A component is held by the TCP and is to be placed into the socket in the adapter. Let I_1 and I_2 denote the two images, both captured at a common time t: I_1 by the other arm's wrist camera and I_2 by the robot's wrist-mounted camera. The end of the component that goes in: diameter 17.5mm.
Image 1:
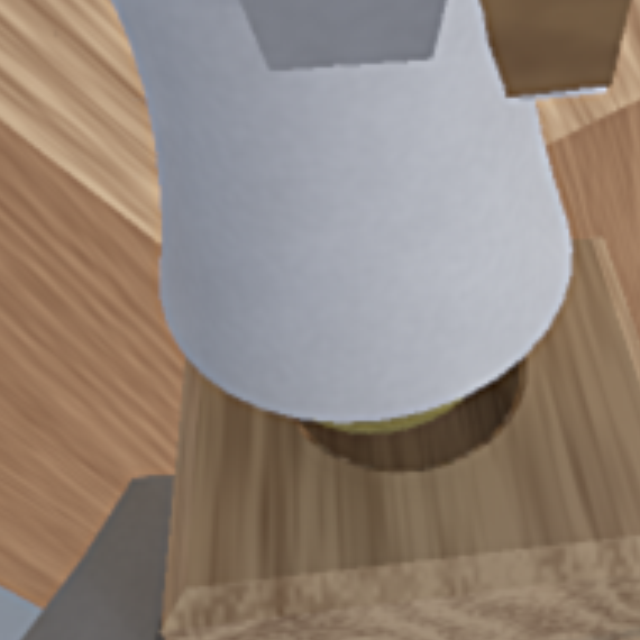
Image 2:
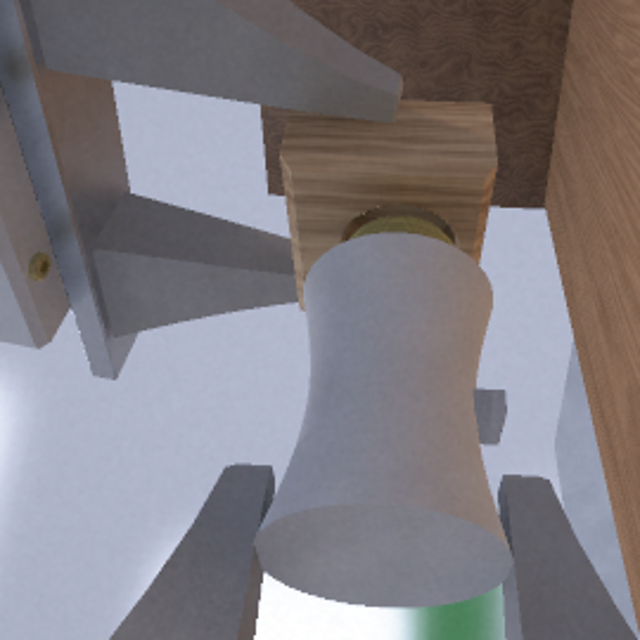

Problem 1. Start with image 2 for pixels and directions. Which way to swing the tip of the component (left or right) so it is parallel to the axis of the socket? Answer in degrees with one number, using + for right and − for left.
-1.0

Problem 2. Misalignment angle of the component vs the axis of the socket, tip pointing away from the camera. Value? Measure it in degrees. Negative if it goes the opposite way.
3.3

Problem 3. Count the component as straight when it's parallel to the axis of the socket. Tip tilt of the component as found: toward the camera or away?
As found, the tip is tilted 3.3° away from the camera.

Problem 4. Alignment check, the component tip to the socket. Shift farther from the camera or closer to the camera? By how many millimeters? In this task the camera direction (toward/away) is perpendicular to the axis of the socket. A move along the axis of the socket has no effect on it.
1.7 mm farther

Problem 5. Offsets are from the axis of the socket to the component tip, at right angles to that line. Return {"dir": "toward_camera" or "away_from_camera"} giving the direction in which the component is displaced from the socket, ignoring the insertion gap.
{"dir": "toward_camera"}
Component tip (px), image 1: x=379, y=336
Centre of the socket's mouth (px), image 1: x=403, y=362
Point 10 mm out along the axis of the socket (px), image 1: x=400, y=273
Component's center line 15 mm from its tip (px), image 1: x=358, y=188
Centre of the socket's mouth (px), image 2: x=400, y=248
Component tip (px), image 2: x=400, y=256
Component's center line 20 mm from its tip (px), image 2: x=394, y=360
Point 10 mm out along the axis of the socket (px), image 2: x=398, y=297
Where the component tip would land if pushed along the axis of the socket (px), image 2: x=401, y=241
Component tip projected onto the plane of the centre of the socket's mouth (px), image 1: x=381, y=363
